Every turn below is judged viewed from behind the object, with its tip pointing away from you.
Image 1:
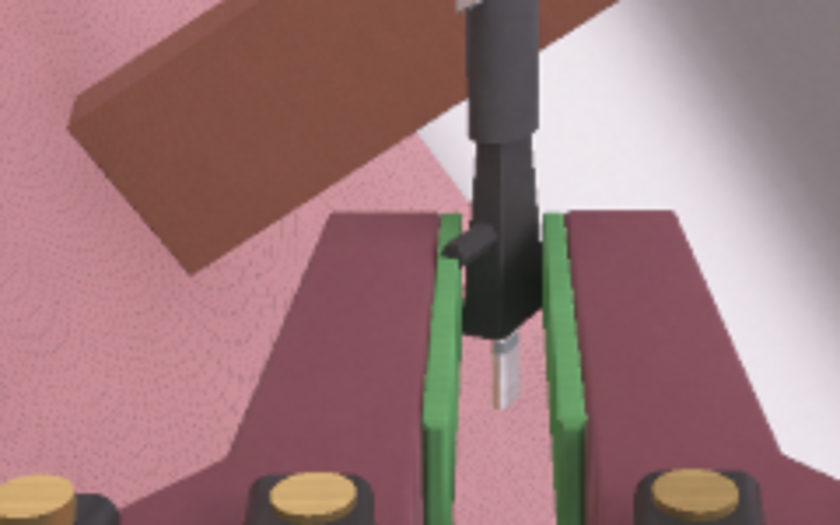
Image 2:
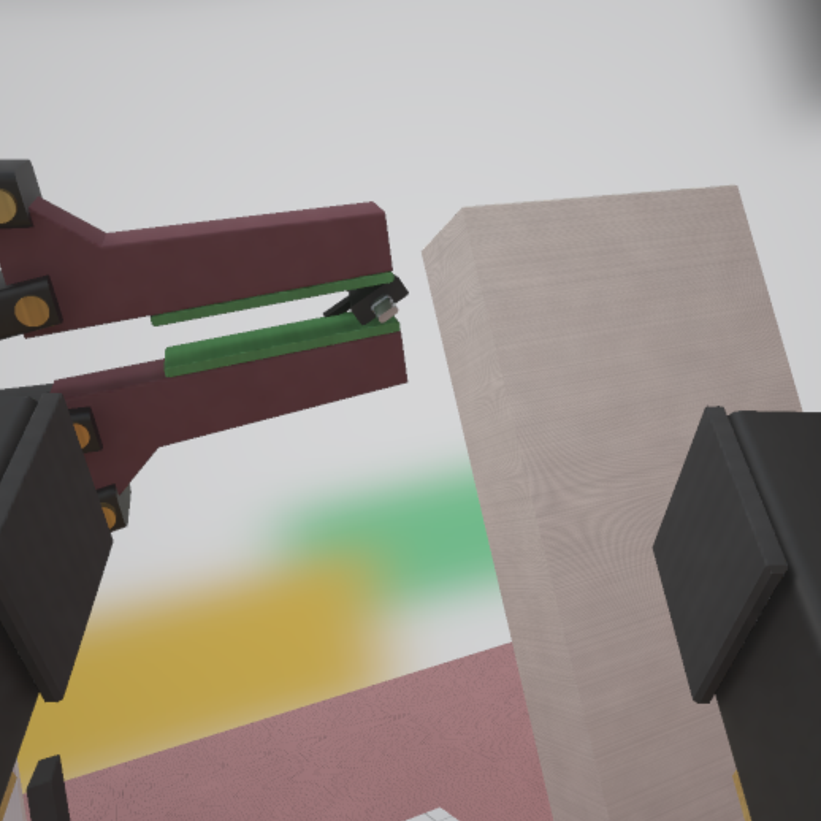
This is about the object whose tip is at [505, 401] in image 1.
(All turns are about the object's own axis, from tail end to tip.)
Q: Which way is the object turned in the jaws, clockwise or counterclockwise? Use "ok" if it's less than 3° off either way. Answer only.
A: clockwise
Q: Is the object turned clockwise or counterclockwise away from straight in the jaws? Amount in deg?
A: 26° clockwise
